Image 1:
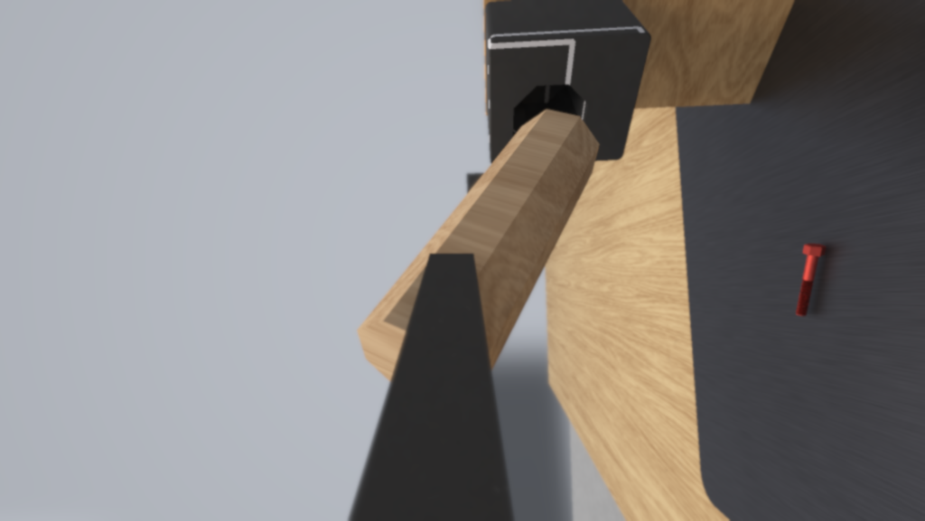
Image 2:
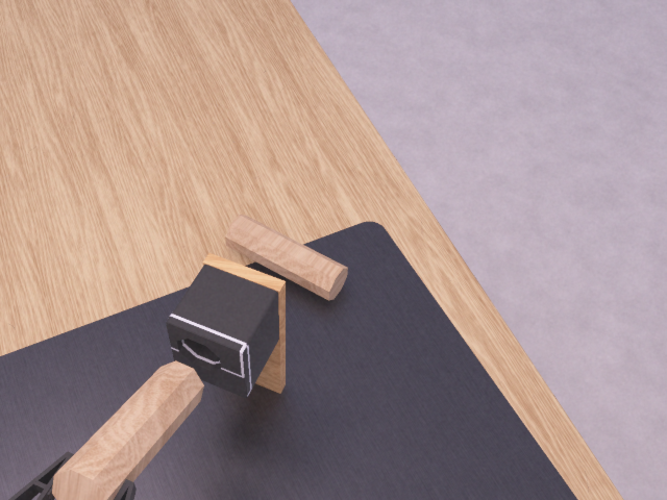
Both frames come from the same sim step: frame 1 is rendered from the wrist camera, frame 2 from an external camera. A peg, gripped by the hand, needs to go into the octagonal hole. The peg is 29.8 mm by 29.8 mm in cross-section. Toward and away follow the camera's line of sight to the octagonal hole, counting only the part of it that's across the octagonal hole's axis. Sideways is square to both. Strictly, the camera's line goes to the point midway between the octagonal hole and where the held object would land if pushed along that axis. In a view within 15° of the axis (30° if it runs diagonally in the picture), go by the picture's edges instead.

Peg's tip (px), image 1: (557, 149)
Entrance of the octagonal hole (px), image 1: (549, 120)
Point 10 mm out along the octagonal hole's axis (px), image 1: (552, 132)
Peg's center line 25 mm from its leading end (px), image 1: (534, 184)
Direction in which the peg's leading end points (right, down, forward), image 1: [0.45, -0.64, 0.62]
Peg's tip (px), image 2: (180, 383)
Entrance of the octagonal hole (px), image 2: (198, 354)
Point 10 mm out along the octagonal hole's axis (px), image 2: (191, 367)
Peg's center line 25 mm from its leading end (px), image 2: (160, 406)
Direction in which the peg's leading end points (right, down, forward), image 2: [0.31, -0.38, 0.87]
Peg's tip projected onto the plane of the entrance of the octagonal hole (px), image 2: (198, 354)
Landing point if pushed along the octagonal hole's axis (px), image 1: (549, 120)

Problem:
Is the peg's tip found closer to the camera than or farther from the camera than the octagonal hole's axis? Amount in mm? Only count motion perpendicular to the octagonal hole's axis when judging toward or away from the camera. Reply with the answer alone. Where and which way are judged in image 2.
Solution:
0.1 mm farther

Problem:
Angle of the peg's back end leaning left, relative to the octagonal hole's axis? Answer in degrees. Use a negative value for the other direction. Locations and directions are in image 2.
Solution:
7

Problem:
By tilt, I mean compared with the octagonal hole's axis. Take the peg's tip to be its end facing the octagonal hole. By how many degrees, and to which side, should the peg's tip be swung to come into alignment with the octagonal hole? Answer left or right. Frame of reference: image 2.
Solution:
7 degrees, left

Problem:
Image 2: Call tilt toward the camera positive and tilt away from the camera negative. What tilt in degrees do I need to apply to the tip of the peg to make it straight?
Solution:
+25°

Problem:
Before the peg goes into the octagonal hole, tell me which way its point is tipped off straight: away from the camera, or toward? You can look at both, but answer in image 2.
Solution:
Away
